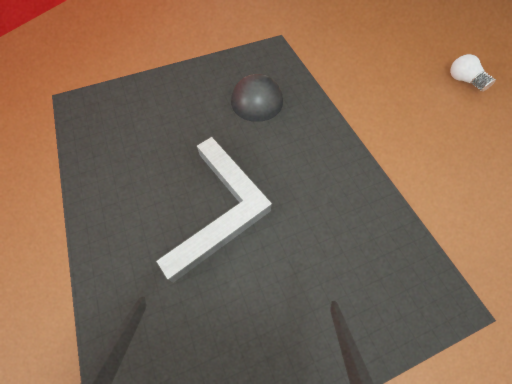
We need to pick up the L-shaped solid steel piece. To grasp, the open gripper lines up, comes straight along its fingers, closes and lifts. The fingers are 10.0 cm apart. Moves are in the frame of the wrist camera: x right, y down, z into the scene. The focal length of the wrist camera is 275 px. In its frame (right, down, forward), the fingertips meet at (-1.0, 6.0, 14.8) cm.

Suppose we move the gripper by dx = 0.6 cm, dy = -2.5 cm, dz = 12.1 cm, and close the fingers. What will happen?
A finger hits the L-shaped solid steel piece on the way in.

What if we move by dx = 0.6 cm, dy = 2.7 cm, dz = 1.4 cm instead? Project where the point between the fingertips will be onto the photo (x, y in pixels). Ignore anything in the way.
(249, 339)

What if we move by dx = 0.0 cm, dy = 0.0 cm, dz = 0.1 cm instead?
(238, 302)

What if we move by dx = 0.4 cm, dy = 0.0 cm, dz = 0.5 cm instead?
(246, 298)

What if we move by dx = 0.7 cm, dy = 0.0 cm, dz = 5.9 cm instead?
(253, 271)

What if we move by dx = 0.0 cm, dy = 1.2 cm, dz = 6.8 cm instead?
(243, 282)

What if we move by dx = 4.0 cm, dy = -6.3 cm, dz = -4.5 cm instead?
(337, 183)

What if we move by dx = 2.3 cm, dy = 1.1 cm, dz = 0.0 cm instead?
(280, 322)

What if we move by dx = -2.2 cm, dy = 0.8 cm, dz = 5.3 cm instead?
(212, 284)
